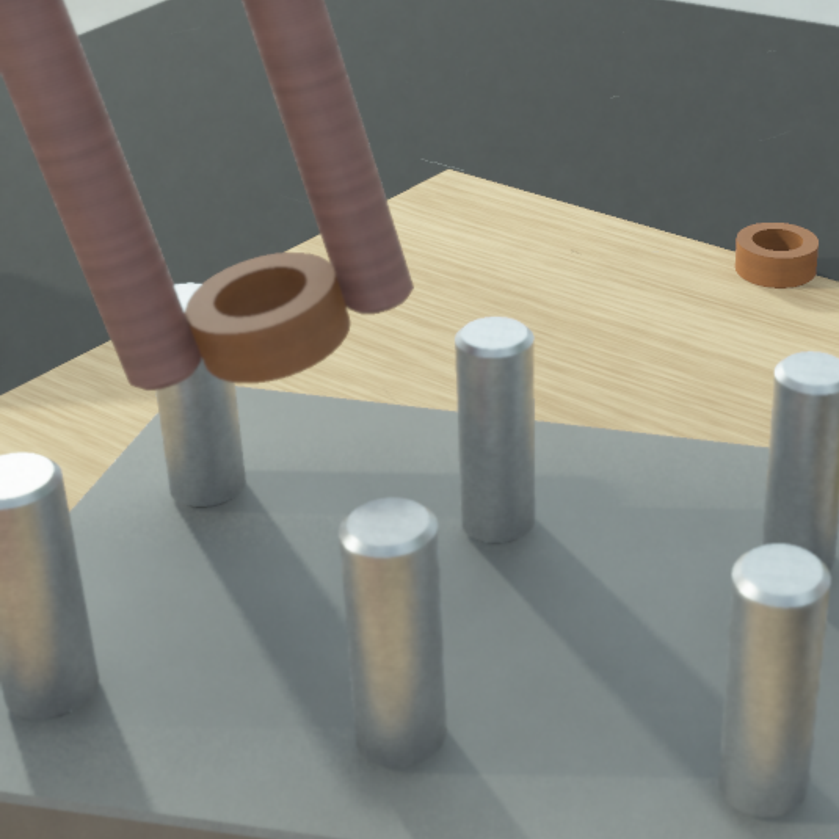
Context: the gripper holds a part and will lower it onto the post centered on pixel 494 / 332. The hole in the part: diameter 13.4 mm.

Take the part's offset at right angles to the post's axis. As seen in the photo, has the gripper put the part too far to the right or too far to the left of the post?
It has put it too far to the left.
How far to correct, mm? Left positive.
-31.9 mm
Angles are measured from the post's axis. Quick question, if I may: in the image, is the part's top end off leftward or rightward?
It is off 12° leftward.
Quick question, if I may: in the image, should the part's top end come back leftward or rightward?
It should come back 12° rightward.
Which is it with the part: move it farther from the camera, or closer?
Move it farther from the camera, 6.5 mm.
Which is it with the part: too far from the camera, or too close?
Too close to the camera, 6.5 mm.
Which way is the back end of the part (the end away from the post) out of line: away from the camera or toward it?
Toward it
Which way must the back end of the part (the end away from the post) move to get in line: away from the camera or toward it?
Away from the camera
